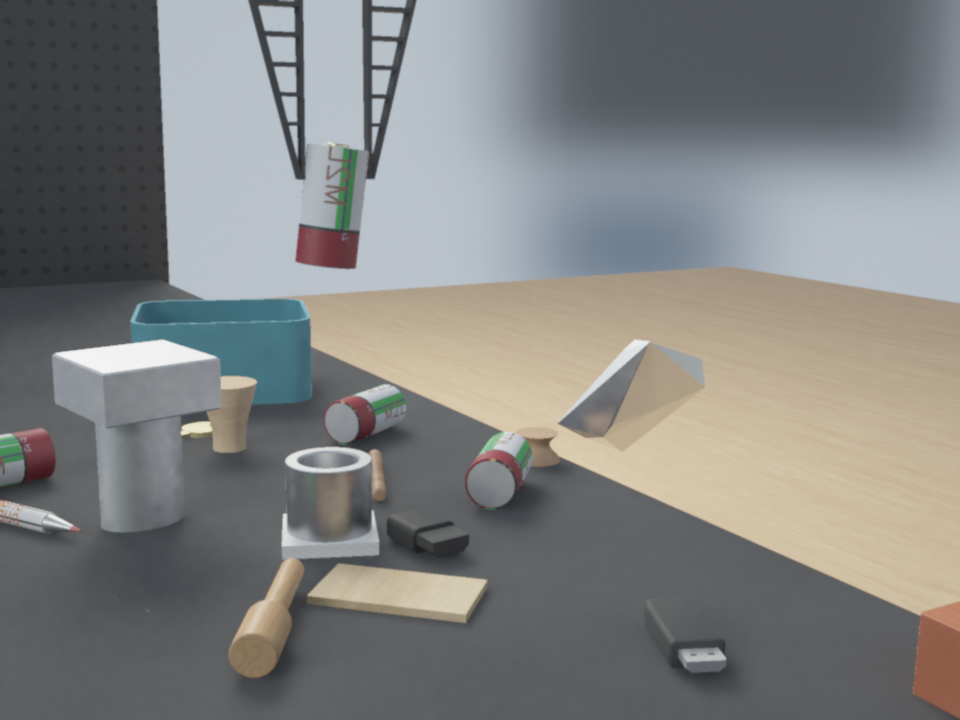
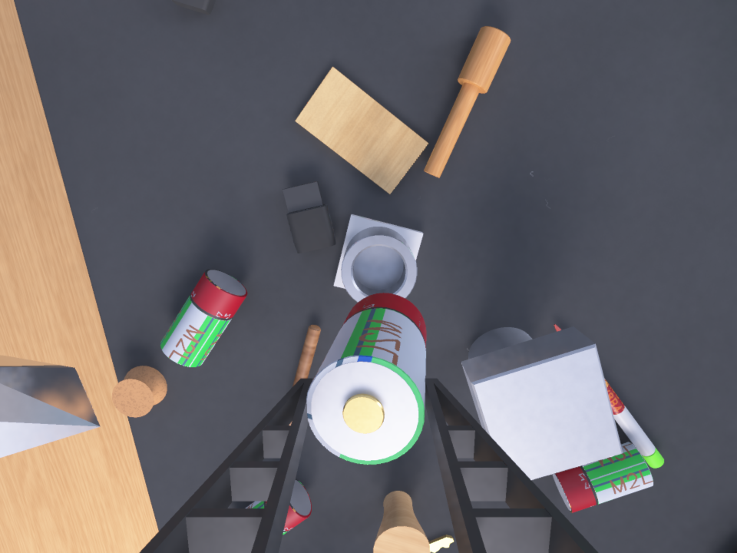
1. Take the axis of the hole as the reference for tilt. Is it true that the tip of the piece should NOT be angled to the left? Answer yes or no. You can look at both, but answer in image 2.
no

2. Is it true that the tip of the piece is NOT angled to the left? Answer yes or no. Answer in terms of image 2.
yes
